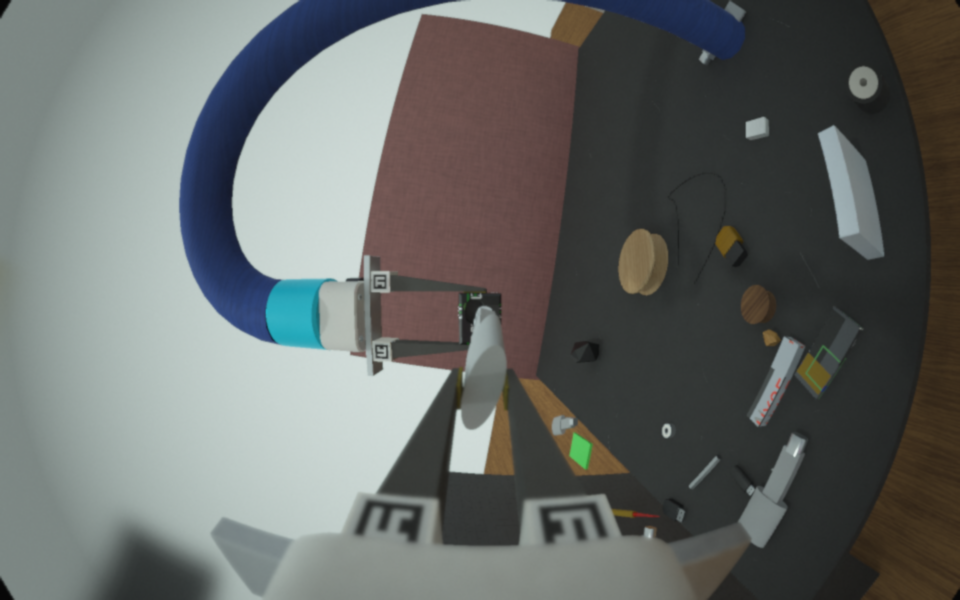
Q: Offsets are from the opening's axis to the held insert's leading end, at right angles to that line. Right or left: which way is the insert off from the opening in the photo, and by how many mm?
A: Right, 2.4 mm

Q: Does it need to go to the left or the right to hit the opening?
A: left

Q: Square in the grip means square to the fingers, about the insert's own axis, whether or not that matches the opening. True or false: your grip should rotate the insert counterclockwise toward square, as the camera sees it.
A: True

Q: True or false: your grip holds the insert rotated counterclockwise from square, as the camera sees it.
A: False

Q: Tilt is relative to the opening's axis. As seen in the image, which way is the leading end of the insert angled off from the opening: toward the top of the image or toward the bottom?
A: top

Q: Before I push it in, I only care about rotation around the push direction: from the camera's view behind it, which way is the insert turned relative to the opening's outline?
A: Clockwise

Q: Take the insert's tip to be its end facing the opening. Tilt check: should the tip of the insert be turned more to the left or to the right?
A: left

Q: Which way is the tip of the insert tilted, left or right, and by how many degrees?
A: Right, 6 degrees

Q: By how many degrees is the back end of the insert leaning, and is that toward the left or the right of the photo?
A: 6°, toward the left.
